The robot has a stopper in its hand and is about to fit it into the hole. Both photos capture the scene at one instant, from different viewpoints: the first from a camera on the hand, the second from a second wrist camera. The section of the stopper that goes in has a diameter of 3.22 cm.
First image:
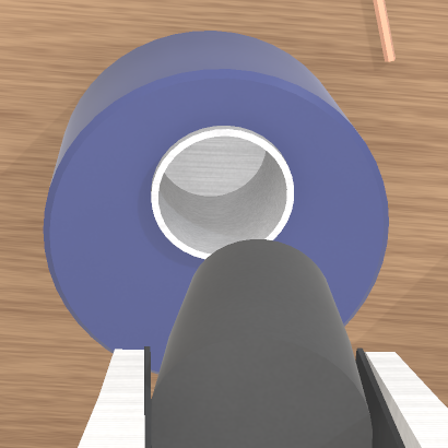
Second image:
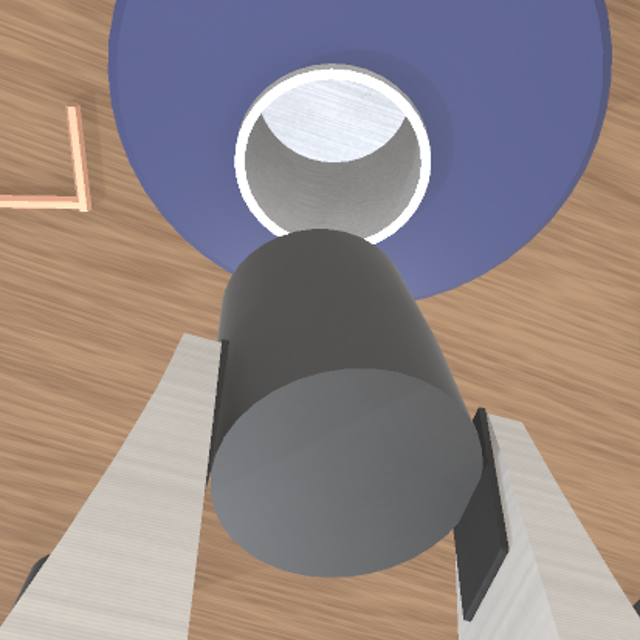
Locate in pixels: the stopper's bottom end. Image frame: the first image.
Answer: (258, 303)

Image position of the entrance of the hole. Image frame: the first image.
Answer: (222, 196)

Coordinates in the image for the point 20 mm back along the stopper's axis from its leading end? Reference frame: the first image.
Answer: (258, 362)

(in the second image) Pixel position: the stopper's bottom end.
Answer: (314, 311)

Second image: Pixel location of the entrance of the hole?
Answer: (332, 165)

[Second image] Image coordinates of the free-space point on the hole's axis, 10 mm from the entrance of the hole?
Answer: (332, 188)

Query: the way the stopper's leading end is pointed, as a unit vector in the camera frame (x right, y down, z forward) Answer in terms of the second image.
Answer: [-0.12, -0.61, 0.78]

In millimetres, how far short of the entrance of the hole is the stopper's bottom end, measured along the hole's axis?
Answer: 54.0 mm

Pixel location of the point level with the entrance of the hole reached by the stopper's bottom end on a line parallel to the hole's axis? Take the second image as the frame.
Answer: (320, 163)

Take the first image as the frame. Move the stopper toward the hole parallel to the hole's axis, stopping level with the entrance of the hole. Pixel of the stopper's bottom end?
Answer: (231, 195)

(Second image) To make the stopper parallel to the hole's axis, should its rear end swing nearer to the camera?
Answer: Yes

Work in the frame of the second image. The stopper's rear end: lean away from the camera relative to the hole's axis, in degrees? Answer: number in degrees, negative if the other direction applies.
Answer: +1.9

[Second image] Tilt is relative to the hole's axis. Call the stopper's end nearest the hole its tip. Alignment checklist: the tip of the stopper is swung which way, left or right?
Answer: left

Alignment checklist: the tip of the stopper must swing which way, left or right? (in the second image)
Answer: right
